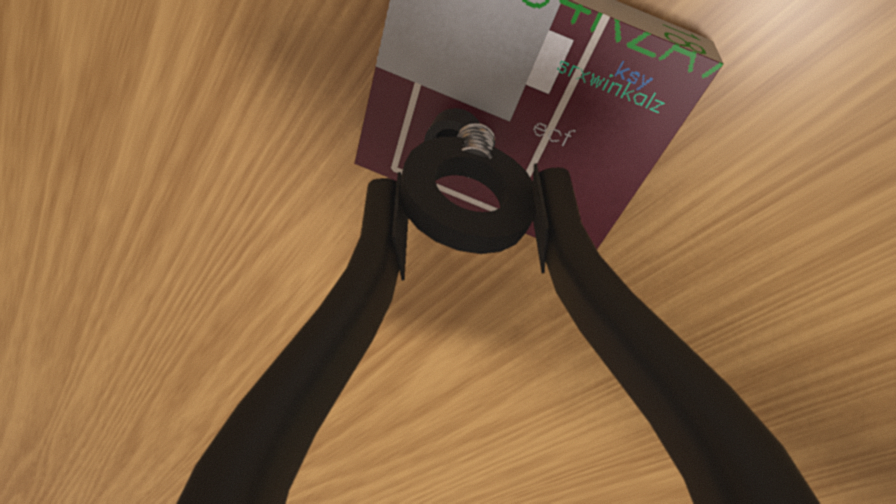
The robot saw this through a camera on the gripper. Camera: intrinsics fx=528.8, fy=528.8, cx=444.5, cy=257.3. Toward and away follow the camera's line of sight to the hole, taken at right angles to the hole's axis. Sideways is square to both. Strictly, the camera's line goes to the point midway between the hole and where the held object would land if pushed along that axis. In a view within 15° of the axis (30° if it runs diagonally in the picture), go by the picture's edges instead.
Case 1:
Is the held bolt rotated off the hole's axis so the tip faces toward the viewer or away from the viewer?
toward
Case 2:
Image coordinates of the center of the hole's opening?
(450, 146)
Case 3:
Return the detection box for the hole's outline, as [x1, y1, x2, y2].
[433, 129, 468, 162]
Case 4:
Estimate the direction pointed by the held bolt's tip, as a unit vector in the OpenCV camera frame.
[0.12, -0.74, 0.66]
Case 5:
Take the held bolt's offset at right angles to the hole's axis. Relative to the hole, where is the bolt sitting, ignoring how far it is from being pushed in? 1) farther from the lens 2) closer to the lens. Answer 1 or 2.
2
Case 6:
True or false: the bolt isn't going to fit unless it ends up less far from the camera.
False
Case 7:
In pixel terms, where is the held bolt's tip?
(476, 138)
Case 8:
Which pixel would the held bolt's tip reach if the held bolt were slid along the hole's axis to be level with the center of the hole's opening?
(482, 123)
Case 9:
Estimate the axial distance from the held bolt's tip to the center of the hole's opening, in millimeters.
9.0 mm
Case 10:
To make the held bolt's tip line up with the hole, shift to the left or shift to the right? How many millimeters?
left, 5.3 mm
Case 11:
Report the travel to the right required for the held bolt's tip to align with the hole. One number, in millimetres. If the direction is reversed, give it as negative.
-5.3
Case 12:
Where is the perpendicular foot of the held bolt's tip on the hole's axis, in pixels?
(442, 161)
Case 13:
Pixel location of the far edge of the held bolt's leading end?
(469, 152)
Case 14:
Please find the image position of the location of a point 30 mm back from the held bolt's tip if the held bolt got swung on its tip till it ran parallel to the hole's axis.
(448, 200)
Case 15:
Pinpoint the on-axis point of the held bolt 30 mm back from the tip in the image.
(464, 220)
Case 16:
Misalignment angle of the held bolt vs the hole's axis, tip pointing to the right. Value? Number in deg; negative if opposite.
-10
